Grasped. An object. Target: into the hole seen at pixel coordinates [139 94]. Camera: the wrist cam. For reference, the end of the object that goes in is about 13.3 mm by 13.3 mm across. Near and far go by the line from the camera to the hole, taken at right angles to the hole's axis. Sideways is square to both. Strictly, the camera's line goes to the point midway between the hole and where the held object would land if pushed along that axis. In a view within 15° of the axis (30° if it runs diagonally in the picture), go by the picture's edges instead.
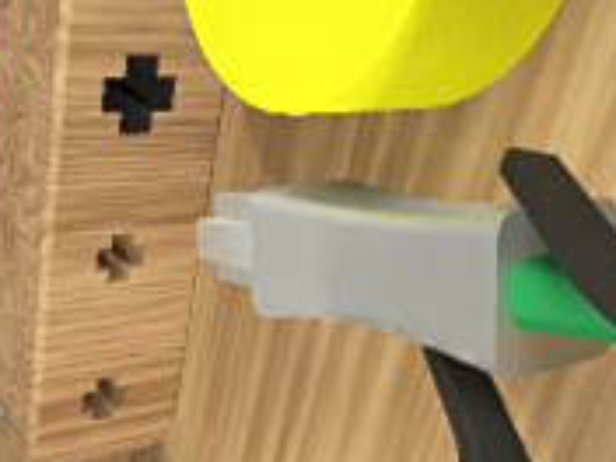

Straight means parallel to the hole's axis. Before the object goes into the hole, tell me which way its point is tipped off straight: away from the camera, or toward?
Away

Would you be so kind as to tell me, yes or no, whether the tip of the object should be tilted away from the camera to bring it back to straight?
No

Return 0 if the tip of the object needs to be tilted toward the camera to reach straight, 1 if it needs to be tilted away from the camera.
0

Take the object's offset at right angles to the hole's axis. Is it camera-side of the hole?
No.

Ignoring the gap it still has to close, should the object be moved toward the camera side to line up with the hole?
Yes

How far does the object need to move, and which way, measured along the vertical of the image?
10.3 mm toward the top

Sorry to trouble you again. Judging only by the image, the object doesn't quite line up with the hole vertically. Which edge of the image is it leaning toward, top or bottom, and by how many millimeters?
Bottom, 10.3 mm

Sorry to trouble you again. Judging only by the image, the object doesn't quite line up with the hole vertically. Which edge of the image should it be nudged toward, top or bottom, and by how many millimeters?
Top, 10.3 mm

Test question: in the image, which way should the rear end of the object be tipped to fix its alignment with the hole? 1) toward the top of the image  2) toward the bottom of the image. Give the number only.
2

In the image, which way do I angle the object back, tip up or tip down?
Tip up

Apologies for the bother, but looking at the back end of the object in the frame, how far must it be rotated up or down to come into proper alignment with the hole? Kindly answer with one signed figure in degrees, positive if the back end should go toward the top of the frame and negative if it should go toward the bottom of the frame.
-16°
